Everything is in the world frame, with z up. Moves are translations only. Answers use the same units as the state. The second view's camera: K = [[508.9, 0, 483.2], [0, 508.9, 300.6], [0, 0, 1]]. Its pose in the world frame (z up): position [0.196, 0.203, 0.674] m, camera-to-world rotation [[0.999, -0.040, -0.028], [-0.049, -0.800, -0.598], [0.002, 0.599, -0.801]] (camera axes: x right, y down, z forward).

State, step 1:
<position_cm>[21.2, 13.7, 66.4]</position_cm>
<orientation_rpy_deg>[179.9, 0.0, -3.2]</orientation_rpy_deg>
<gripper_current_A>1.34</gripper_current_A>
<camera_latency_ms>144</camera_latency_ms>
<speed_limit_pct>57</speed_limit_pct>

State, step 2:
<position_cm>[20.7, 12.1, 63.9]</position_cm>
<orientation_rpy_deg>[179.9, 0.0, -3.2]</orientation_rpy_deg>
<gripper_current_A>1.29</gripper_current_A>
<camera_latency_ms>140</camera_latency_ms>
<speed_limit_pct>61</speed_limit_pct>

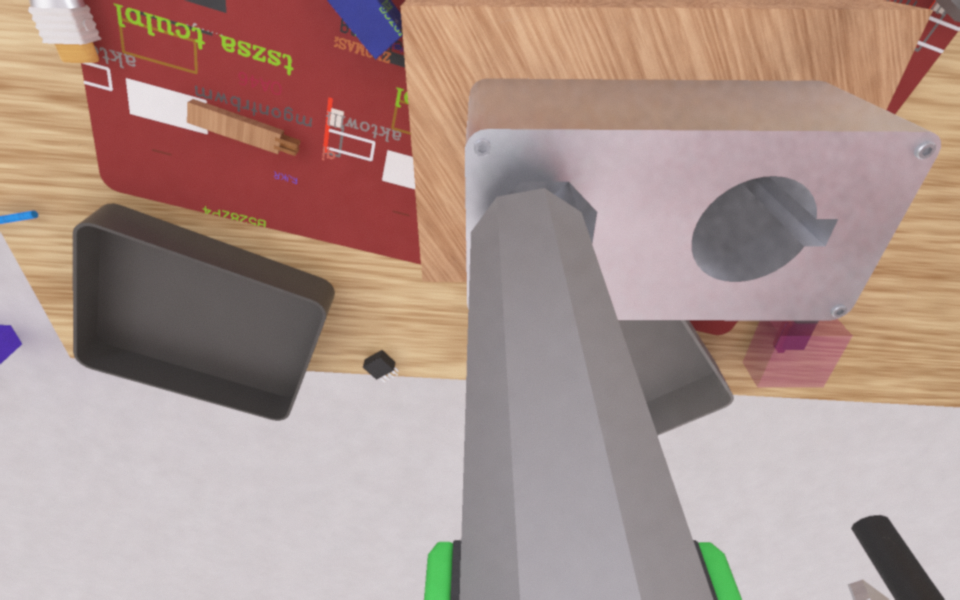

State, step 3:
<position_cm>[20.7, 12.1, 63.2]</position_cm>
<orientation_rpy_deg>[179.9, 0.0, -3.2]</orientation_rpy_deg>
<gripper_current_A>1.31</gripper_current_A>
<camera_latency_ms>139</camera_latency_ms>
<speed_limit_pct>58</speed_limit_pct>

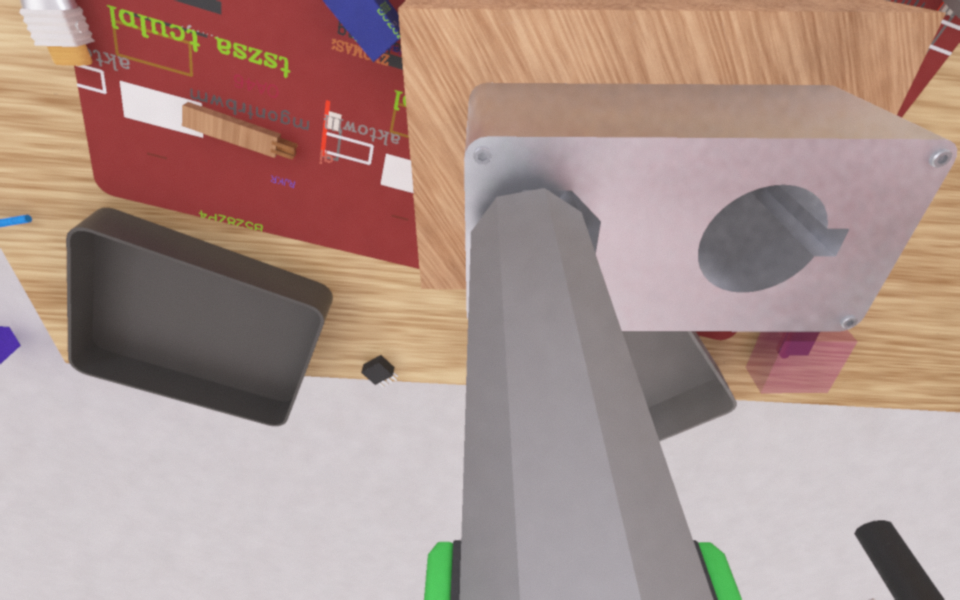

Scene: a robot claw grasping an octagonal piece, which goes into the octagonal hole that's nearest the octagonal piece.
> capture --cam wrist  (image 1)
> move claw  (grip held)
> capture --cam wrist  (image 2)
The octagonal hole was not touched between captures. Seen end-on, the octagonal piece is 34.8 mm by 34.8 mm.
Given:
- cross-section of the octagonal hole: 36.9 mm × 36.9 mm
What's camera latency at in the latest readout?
139 ms
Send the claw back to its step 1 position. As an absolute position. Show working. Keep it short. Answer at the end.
Now at [20.7, 12.1, 63.2]
Move by [0.5, 1.6, 3.2]
x: 20.7 + 0.5 = 21.2
y: 12.1 + 1.6 = 13.7
z: 63.2 + 3.2 = 66.4
Final answer: [21.2, 13.7, 66.4]
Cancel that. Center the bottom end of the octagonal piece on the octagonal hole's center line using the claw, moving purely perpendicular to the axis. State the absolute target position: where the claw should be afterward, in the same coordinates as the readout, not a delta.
[21.2, 11.7, 63.2]
